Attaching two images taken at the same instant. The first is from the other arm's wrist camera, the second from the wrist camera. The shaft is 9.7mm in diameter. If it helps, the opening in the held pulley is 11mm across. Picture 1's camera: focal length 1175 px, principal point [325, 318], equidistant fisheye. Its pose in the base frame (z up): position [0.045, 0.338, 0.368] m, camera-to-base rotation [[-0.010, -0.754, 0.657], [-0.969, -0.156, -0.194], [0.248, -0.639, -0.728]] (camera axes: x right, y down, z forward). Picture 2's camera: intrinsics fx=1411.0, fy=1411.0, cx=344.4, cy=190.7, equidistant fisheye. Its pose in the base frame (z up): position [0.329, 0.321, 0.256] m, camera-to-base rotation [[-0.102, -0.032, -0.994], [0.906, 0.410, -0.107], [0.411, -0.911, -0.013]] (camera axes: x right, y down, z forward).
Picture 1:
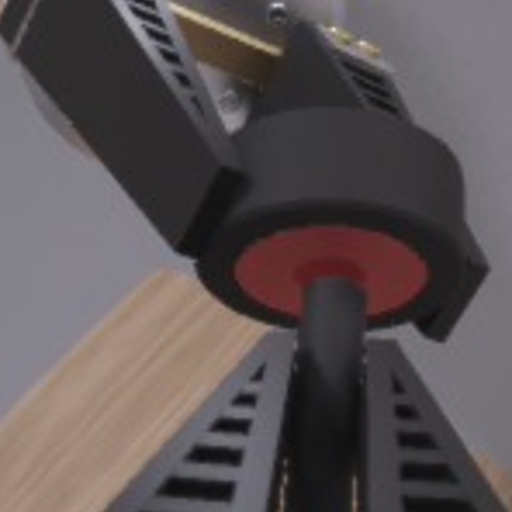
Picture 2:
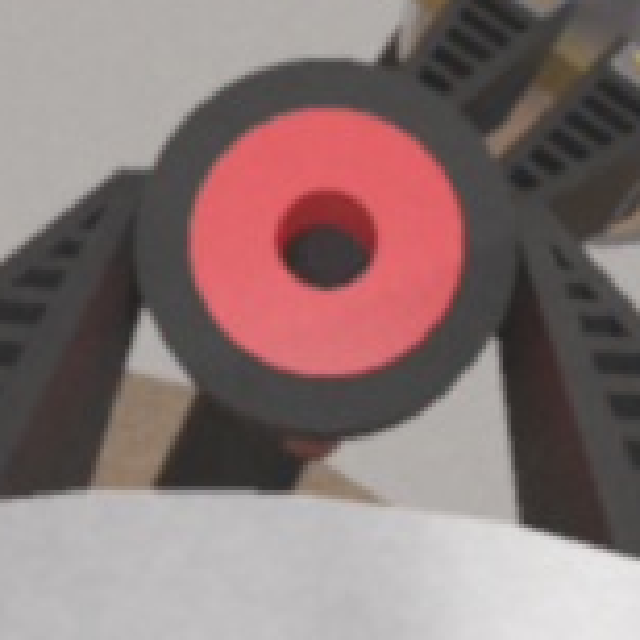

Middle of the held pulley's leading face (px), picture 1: [330, 276]
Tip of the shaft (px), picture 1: [335, 286]
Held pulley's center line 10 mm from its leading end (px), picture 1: [332, 219]
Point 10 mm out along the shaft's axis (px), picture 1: [340, 224]
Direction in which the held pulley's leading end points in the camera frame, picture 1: [-0.02, 0.89, -0.45]
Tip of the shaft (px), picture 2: [334, 250]
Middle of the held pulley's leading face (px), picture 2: [324, 268]
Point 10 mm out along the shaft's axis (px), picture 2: [338, 223]
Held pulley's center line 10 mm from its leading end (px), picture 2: [325, 251]
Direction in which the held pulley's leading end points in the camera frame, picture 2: [-0.03, 0.25, 0.97]
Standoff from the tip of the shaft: 3.0 mm
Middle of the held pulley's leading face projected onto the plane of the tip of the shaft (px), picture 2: [323, 276]
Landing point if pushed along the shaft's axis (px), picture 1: [329, 295]

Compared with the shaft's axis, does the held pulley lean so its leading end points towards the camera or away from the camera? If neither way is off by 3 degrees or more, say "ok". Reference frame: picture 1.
Towards

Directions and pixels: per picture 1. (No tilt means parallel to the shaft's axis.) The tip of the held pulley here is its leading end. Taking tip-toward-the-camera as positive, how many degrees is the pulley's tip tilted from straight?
5 degrees

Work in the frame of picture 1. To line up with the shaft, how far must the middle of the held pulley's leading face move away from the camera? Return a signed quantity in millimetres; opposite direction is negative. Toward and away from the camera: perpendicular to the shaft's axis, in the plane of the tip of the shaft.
-3.4

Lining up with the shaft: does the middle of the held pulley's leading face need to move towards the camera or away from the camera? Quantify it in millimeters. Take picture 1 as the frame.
3.4 mm towards

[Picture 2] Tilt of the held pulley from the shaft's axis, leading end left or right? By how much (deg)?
0 degrees

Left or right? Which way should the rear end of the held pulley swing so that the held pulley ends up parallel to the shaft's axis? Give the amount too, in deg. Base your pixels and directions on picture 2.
0 degrees

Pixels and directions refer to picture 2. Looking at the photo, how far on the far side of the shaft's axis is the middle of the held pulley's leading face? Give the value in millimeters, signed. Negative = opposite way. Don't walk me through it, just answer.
-3.4

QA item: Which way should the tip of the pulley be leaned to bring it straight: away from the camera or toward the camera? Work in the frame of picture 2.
The tip should be leaned 6° toward the camera.
